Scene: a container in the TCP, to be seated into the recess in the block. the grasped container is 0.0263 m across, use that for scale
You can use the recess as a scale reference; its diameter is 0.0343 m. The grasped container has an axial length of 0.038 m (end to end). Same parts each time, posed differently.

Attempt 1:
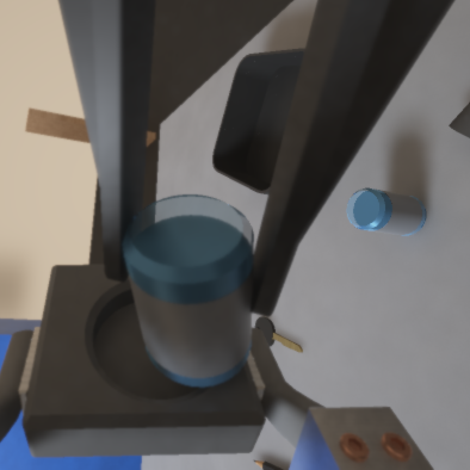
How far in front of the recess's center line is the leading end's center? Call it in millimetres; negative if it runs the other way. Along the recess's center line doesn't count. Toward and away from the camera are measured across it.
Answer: 1.8
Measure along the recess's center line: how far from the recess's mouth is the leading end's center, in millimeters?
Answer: 2.1 mm

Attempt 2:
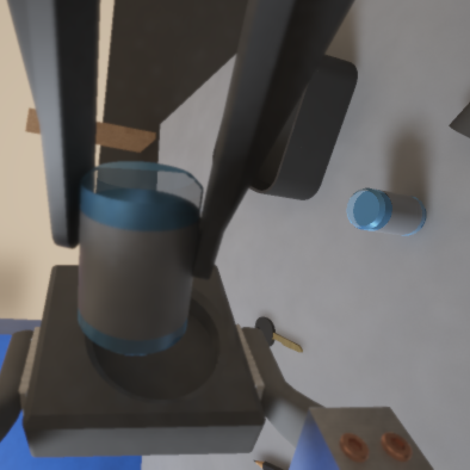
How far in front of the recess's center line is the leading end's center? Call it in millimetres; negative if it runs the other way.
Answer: 5.0
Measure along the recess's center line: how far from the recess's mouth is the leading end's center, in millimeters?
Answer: 9.2 mm

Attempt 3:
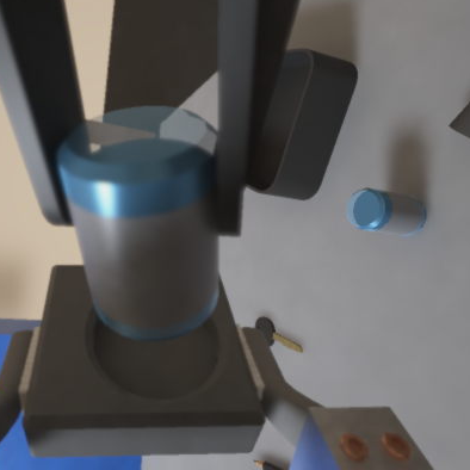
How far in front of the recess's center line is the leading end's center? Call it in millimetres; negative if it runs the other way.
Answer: 8.3
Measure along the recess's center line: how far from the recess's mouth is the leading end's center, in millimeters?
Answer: 24.1 mm

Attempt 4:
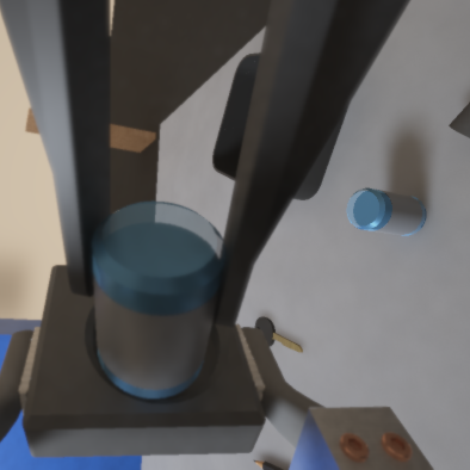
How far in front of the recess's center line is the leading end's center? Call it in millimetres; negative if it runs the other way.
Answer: 6.8
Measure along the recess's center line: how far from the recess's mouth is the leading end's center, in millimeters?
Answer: 1.5 mm

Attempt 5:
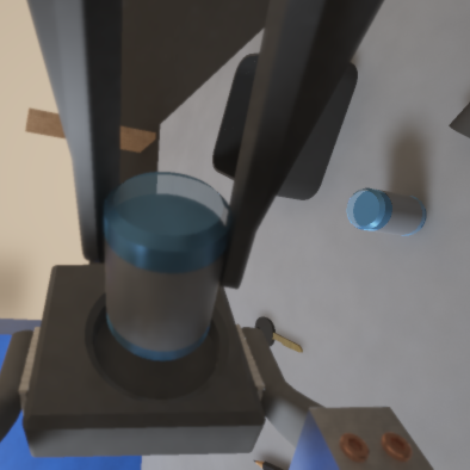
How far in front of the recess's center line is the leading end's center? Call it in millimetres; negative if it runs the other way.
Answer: 0.0
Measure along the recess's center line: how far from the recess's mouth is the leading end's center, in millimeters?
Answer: 5.2 mm

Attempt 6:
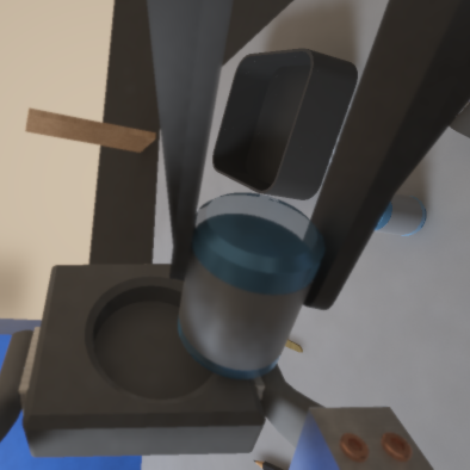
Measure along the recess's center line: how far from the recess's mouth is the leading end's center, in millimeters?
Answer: 0.6 mm

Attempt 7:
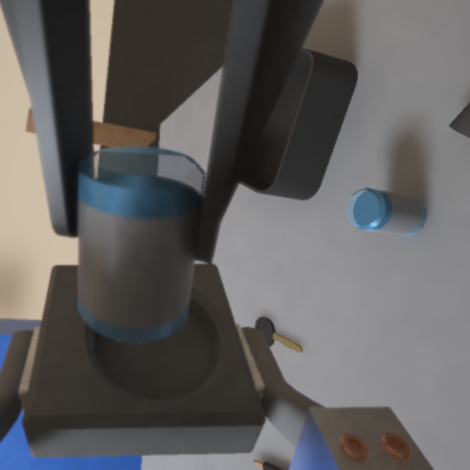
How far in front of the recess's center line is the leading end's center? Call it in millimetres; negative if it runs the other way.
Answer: 4.0
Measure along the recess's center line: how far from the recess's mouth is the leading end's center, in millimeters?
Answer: 12.7 mm

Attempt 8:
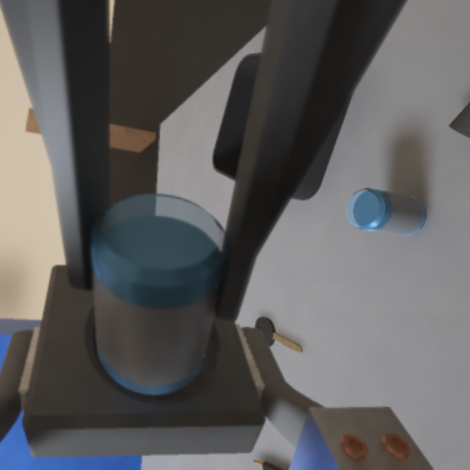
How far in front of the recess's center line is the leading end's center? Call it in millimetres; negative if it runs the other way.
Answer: 7.1
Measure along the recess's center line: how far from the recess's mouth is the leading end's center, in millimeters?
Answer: 3.8 mm
